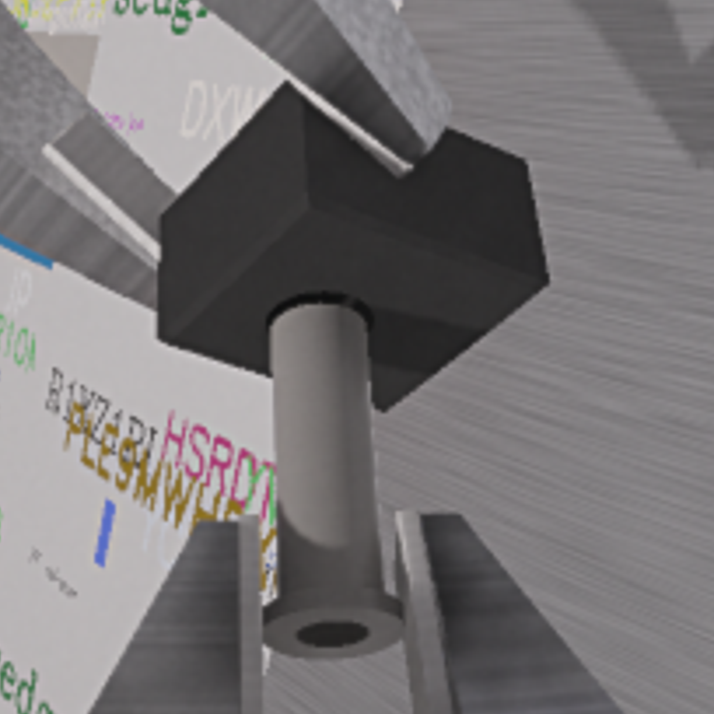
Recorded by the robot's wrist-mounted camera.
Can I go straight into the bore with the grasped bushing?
Yes. It's lined up and straight, so push it straight in.
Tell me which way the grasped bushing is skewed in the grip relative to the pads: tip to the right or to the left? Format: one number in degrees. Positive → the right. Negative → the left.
0
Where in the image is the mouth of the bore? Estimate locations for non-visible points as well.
(319, 322)
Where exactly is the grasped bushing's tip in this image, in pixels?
(318, 330)
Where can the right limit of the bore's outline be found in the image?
(374, 319)
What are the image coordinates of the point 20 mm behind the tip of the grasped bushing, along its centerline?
(326, 502)
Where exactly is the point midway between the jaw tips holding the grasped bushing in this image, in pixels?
(327, 543)
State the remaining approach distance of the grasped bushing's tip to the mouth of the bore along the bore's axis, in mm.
1 mm
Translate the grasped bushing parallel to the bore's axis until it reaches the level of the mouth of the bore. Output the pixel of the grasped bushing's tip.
(318, 323)
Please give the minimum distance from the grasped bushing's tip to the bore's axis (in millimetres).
0
